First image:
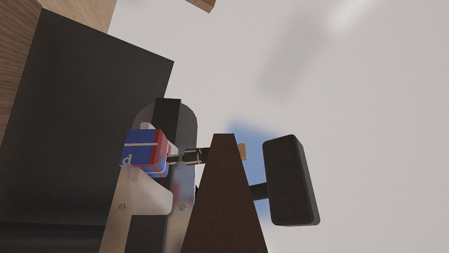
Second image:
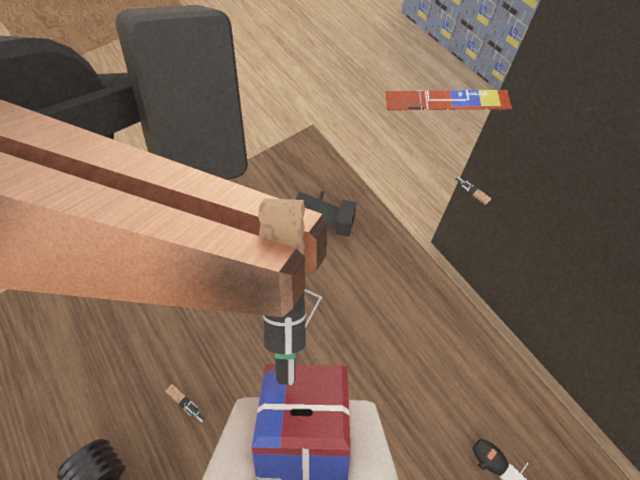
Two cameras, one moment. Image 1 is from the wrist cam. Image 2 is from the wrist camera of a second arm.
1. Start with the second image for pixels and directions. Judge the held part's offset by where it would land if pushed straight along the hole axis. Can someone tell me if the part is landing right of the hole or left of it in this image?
It's landing left of it.
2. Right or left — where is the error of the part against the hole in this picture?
Left
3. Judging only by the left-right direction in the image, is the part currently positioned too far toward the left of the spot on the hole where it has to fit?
Yes
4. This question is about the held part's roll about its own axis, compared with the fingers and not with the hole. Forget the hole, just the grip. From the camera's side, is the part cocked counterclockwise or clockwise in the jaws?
counterclockwise
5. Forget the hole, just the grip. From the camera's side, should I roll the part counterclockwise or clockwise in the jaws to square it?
clockwise
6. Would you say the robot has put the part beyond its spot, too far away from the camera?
Yes
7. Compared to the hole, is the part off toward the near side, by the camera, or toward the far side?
Toward the far side, 5.5 mm.
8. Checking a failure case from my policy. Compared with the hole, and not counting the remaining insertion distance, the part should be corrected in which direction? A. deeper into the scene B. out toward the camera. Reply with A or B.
B
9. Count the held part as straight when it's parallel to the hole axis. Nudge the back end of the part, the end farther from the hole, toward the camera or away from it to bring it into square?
Toward the camera
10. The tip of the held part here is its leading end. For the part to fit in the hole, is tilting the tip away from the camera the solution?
Yes
